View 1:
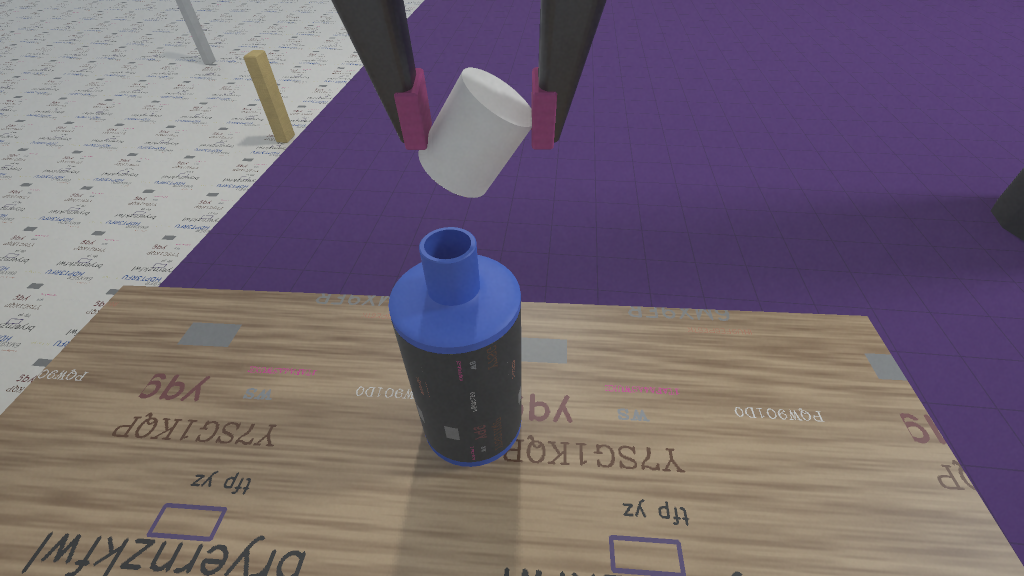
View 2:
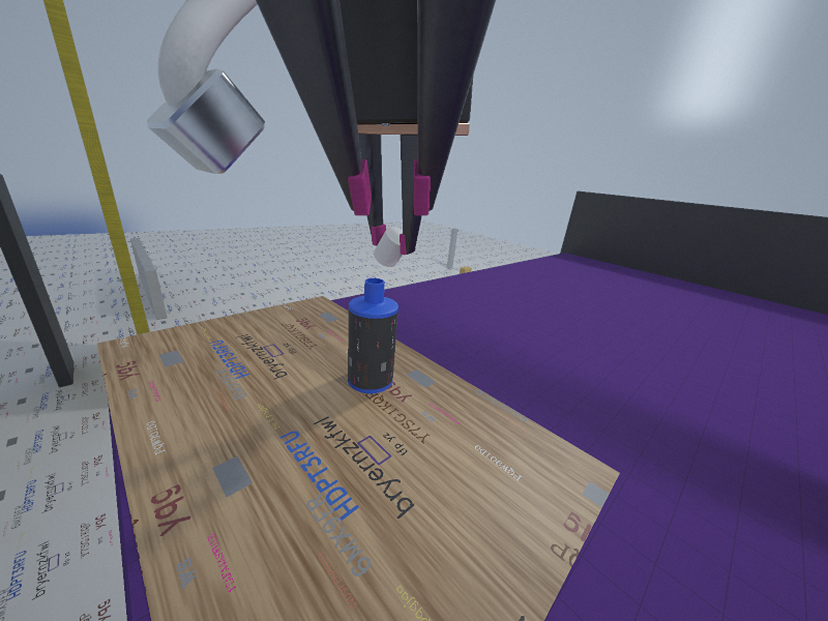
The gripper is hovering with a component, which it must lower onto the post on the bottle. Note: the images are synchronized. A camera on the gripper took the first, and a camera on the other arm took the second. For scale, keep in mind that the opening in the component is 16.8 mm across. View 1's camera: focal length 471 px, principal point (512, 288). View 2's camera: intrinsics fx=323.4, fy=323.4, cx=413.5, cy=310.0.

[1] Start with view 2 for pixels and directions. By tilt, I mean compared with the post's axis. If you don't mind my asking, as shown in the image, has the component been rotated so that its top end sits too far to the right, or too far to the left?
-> Its top end sits 22° too far to the right.
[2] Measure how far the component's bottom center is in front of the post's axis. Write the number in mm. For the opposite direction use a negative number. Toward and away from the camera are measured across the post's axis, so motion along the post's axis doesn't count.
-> -3.1
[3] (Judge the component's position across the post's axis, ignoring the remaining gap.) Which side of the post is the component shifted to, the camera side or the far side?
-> The far side, 3.1 mm.
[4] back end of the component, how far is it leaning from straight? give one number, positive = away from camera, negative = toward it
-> -26°
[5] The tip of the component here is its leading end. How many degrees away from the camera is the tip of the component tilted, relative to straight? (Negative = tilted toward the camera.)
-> 26°
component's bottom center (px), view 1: (453, 170)
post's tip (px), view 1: (447, 243)
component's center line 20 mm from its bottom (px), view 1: (492, 108)
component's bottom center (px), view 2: (385, 257)
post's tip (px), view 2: (374, 280)
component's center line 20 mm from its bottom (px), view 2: (396, 239)
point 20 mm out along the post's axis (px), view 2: (375, 256)
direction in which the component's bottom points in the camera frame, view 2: [-0.48, 0.58, 0.66]
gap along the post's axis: 18.9 mm
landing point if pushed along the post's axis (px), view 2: (384, 280)
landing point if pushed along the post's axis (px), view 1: (460, 227)
